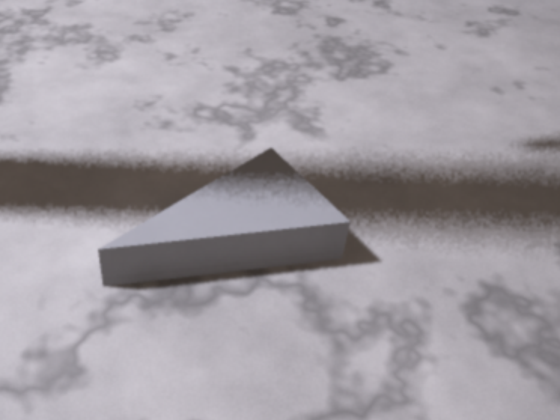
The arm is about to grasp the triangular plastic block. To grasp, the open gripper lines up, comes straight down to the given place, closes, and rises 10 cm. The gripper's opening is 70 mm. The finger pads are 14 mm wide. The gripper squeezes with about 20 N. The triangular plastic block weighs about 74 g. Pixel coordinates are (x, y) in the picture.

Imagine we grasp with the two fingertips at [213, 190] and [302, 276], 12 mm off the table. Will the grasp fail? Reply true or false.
false
